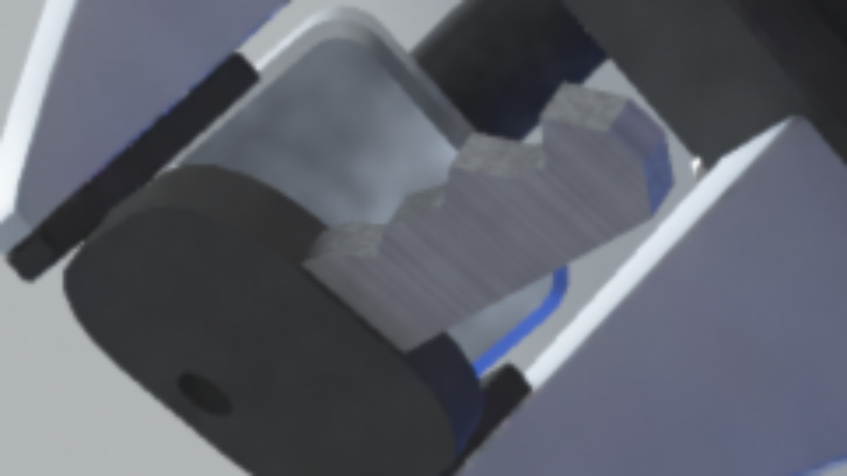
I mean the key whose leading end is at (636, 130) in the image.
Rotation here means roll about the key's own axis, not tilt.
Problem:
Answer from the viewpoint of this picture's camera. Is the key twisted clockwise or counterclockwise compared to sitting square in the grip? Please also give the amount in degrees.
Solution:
9° counterclockwise

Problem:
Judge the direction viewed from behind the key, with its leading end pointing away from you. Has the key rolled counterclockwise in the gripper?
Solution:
no

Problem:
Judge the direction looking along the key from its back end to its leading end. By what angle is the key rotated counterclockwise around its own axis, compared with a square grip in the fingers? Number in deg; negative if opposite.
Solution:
-9
